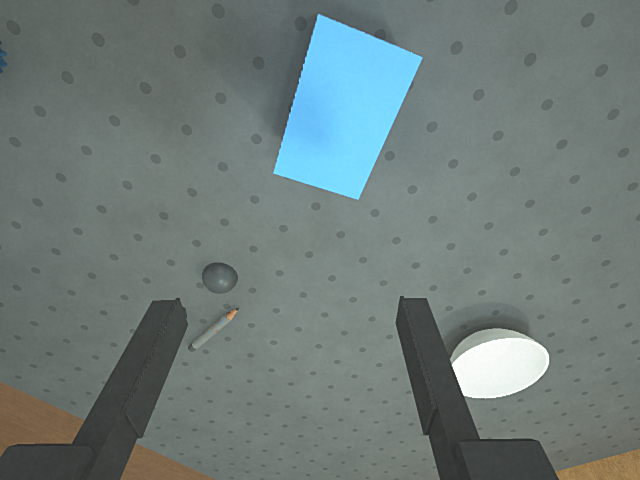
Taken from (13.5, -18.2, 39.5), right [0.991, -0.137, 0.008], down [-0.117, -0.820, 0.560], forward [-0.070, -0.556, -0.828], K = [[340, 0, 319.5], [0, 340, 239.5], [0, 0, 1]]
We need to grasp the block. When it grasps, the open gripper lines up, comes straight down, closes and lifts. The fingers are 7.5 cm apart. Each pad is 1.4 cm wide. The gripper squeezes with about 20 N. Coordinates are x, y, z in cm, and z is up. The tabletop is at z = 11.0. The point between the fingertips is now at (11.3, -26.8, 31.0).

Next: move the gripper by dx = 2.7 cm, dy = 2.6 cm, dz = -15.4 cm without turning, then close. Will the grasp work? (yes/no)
yes

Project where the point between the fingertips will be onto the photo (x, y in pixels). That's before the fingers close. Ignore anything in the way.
(337, 113)

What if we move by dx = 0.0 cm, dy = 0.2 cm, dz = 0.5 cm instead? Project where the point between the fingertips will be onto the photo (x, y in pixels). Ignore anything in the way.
(289, 317)

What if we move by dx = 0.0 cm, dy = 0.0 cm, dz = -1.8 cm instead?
(293, 276)
